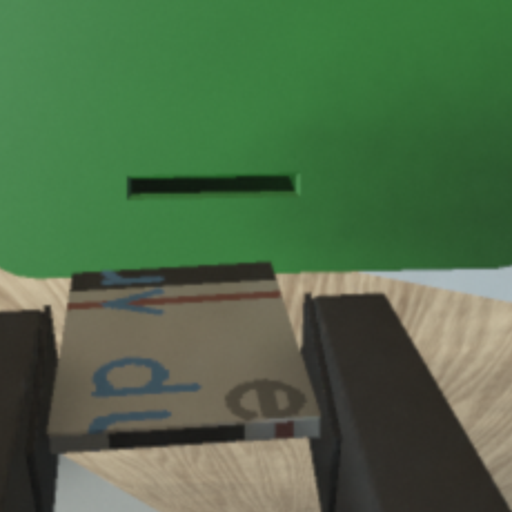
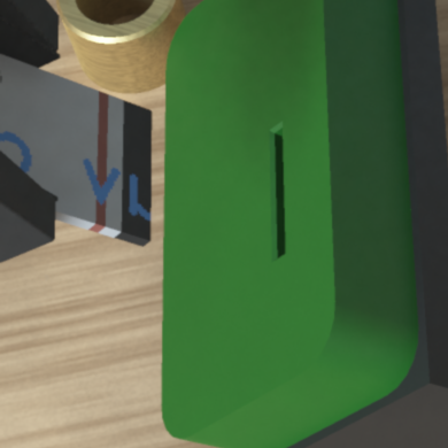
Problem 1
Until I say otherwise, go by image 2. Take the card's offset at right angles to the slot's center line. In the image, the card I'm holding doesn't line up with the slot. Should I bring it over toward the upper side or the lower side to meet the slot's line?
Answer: upper

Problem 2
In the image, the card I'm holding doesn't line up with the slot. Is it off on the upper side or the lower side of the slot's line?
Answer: lower

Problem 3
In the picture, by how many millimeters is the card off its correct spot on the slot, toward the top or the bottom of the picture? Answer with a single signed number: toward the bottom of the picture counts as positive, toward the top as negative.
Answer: +4.8 mm

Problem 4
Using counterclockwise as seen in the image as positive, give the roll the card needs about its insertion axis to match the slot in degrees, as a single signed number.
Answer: -2

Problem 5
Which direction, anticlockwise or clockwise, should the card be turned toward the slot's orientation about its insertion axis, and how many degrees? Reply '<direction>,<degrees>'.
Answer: clockwise,2

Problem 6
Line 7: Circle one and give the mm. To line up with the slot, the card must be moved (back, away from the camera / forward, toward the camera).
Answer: Back, away from the camera, 5.1 mm

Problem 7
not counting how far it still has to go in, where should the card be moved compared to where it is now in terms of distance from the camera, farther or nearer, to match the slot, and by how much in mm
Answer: farther, 5.1 mm

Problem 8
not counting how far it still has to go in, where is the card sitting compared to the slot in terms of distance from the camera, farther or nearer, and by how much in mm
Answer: nearer, 5.1 mm
